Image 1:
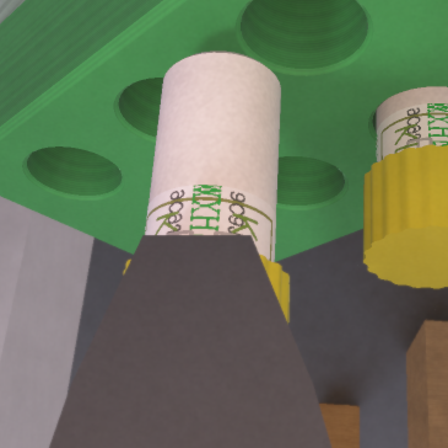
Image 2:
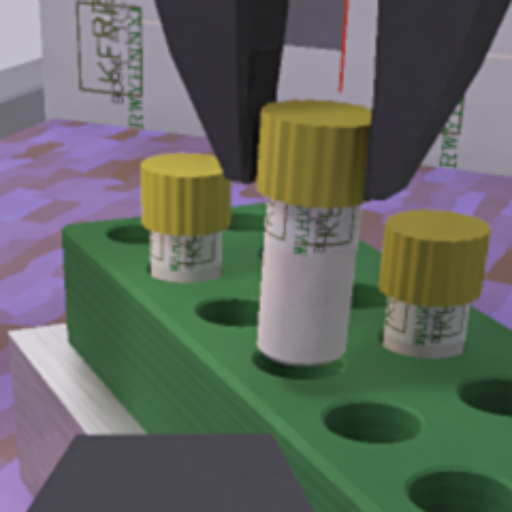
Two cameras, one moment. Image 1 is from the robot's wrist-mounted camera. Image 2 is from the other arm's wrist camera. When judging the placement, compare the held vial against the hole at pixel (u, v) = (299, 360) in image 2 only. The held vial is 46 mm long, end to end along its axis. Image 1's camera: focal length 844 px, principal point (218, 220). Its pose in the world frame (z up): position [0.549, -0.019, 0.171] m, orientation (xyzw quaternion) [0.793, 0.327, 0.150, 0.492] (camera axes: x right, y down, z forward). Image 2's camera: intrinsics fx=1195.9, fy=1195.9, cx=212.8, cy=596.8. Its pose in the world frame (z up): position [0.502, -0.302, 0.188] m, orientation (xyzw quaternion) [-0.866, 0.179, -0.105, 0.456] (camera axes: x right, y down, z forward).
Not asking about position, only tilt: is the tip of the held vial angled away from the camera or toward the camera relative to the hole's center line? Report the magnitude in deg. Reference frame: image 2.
0 deg
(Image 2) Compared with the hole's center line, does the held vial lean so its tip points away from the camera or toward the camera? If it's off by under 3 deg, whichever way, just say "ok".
ok
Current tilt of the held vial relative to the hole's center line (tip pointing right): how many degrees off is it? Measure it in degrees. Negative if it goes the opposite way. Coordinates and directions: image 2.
-2
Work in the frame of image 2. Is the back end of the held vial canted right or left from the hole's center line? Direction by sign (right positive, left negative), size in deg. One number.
2
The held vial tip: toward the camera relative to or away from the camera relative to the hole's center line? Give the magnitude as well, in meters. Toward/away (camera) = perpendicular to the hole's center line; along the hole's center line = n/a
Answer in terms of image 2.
0.0125 m toward
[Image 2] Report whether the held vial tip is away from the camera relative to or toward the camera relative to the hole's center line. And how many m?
0.0125 m toward
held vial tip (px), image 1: (222, 84)
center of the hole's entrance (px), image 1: (303, 32)
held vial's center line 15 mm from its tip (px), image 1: (215, 170)
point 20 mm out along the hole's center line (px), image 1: (298, 143)
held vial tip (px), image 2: (300, 350)
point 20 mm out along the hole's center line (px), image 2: (305, 269)
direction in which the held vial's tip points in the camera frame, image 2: [-0.05, 0.83, 0.56]
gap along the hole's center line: 0.0074 m
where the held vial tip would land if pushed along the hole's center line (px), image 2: (298, 383)
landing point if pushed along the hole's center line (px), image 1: (226, 46)
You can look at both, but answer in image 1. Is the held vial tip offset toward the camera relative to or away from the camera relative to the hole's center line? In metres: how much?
0.0043 m away
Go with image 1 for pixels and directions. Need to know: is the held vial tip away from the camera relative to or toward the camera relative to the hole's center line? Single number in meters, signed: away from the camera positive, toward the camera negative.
0.0043
